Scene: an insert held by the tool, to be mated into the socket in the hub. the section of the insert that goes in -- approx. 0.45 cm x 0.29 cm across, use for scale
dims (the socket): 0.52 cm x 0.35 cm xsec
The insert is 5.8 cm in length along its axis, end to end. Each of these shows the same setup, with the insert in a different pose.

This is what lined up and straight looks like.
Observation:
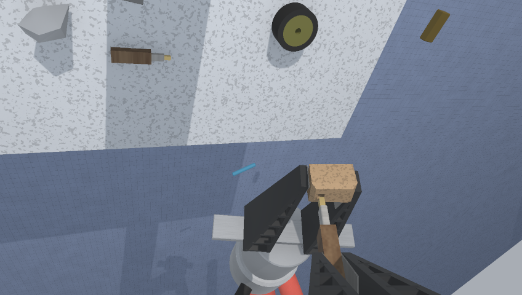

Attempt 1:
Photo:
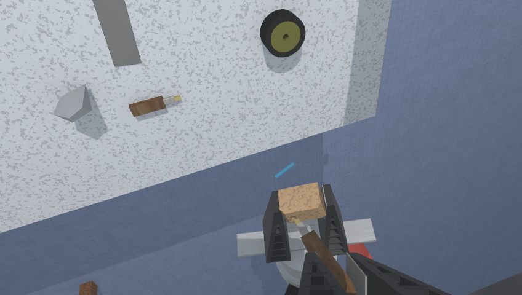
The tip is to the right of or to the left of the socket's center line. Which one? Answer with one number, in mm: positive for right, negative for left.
2
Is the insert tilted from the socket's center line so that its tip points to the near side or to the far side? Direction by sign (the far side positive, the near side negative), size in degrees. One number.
27
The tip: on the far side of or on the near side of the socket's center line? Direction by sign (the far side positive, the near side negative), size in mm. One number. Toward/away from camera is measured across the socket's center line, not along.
-5
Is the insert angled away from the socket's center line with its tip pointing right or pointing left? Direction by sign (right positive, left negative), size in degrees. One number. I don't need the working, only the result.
-18
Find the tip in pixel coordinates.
[297, 221]
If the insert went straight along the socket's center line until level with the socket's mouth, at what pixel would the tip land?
[296, 214]

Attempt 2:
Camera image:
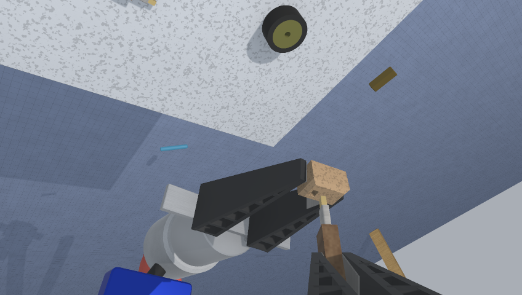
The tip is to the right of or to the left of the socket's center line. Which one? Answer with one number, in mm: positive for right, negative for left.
4
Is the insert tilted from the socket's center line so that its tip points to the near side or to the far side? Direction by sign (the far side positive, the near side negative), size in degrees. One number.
-2
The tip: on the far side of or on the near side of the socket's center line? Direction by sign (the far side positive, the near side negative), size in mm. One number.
-4
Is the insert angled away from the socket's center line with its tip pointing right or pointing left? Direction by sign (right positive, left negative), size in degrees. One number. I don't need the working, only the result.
1
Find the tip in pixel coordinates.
[322, 197]
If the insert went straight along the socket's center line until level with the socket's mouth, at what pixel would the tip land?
[320, 188]

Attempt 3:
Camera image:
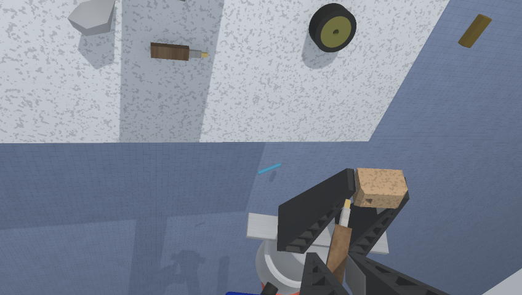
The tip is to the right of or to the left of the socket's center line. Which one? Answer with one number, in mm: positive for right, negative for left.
-11
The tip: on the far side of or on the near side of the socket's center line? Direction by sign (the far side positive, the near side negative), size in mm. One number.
-4
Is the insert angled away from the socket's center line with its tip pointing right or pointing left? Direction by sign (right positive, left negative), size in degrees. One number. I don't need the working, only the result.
15
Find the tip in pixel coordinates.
[347, 201]
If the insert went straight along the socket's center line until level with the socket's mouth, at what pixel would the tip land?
[347, 199]

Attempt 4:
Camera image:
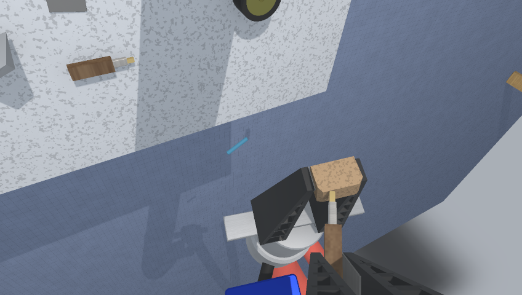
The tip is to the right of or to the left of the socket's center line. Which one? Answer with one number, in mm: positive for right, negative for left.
3
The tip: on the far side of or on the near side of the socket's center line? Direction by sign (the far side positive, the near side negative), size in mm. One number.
-5
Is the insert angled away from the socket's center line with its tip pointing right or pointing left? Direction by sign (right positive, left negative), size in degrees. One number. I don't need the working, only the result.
18
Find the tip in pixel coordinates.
[332, 192]
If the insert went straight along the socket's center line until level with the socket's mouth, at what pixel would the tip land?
[331, 191]

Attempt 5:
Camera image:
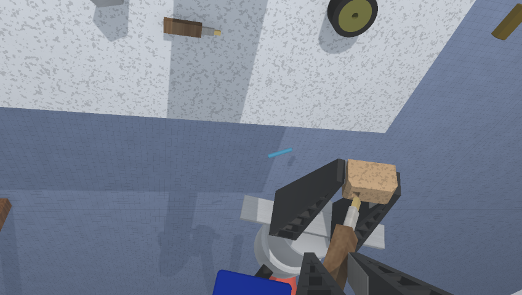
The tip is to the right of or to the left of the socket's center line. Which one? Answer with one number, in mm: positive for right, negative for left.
1
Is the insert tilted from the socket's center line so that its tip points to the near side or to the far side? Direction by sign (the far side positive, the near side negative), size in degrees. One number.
-2
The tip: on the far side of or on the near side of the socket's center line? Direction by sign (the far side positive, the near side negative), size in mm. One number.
2
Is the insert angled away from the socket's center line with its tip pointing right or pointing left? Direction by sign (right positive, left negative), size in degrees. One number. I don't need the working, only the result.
15
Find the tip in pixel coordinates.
[357, 199]
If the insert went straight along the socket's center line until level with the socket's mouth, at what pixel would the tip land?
[357, 197]
